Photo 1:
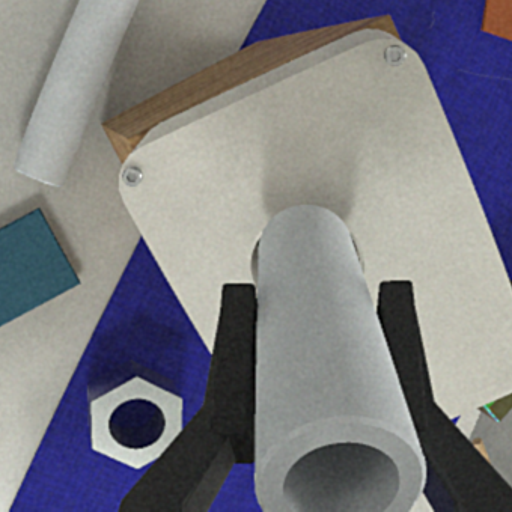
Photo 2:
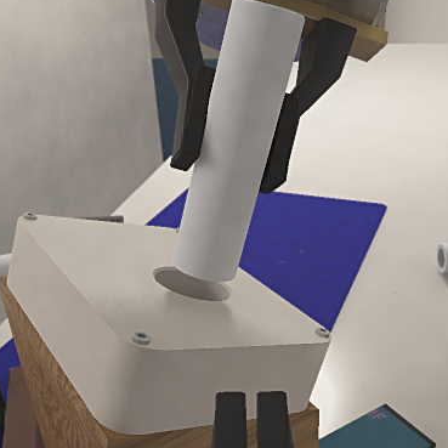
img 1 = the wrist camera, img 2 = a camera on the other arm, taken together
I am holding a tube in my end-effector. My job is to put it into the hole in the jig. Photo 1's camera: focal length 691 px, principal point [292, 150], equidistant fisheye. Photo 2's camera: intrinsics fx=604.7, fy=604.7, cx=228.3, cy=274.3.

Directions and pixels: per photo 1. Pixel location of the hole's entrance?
[305, 267]
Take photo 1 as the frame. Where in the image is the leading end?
[305, 249]
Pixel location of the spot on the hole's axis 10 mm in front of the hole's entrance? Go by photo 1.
[306, 285]
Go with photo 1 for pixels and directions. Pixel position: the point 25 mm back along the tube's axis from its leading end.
[312, 294]
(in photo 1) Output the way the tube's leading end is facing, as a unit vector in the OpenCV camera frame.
[-0.04, -0.23, 0.97]
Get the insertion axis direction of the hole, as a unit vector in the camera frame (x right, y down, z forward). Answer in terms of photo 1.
[0.00, -0.26, 0.97]
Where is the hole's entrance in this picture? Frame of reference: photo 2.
[193, 282]
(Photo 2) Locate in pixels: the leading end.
[203, 268]
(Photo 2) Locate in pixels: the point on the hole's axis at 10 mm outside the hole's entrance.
[200, 256]
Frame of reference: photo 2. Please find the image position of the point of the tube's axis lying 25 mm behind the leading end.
[221, 197]
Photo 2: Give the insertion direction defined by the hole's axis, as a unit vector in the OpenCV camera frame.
[-0.27, 0.91, 0.30]
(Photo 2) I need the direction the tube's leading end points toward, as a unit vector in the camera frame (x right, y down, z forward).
[-0.24, 0.91, 0.33]
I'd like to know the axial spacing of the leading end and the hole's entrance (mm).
9.1
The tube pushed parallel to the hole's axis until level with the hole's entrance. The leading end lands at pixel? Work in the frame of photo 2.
[196, 292]
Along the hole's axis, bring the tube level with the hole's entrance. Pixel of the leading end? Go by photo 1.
[304, 234]
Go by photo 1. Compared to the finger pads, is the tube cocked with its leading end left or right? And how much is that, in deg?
4° left
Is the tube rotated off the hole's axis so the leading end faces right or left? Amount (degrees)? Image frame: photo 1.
2° left
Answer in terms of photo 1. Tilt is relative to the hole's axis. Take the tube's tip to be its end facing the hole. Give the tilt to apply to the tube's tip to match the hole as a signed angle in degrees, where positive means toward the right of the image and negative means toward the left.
+2°
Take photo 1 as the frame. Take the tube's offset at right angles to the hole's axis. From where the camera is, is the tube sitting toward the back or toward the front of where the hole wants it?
front
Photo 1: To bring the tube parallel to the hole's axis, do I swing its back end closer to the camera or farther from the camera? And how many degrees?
1° farther
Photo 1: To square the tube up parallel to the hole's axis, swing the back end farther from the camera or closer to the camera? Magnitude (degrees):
1° farther
